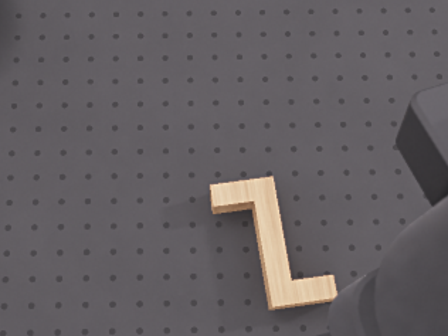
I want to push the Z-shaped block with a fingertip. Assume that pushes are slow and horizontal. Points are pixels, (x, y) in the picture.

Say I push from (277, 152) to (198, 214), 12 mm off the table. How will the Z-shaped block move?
It slides, and turns counterclockwise by about 30° (seen from above).

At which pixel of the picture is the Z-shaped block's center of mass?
(271, 243)

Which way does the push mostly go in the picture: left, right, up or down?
left
